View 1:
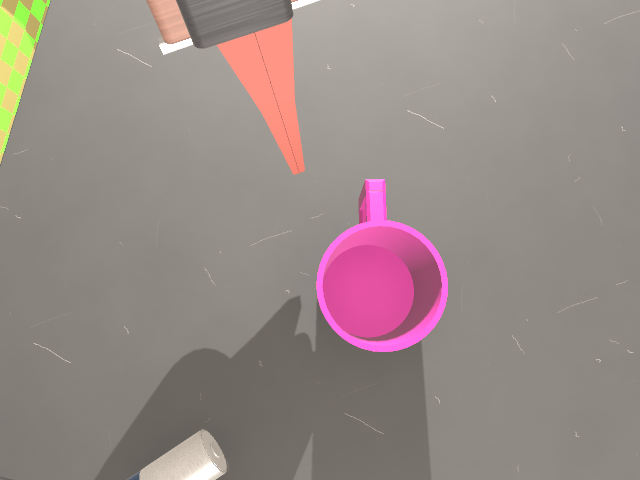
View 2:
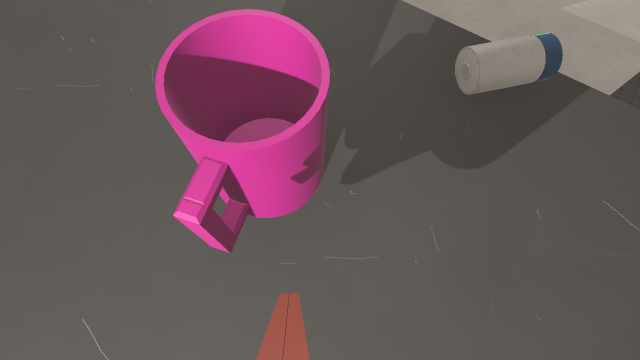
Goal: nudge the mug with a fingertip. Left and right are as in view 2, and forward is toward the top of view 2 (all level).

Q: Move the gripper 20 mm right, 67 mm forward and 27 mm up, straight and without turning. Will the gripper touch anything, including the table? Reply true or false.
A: false

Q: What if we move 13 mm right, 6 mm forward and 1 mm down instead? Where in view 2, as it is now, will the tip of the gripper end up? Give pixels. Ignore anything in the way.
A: [320, 283]

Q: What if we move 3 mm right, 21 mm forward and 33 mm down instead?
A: [299, 260]

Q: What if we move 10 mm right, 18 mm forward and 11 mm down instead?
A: [311, 260]
